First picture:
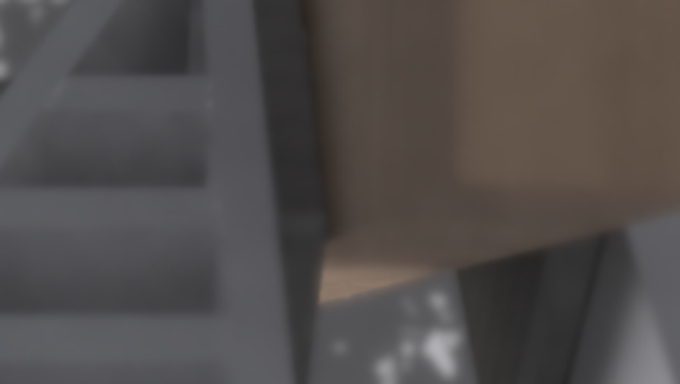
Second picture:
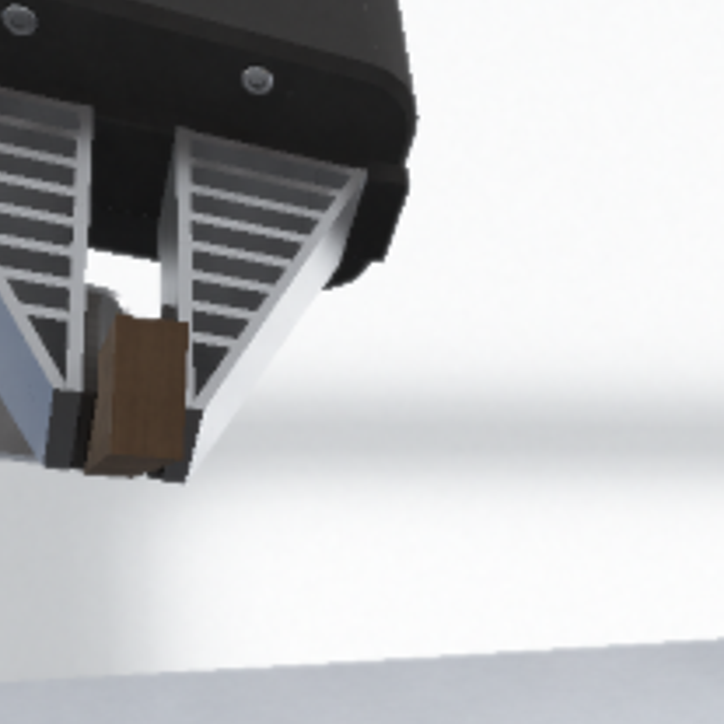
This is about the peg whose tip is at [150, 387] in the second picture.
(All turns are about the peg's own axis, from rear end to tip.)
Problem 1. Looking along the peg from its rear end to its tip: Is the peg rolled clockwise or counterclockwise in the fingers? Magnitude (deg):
clockwise, 2 degrees
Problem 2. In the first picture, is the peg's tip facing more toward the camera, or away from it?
away
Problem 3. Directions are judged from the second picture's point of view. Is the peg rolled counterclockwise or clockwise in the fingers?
counterclockwise
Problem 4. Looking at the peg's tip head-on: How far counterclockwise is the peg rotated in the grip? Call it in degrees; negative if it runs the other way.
2
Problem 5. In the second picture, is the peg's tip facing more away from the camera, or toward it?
toward
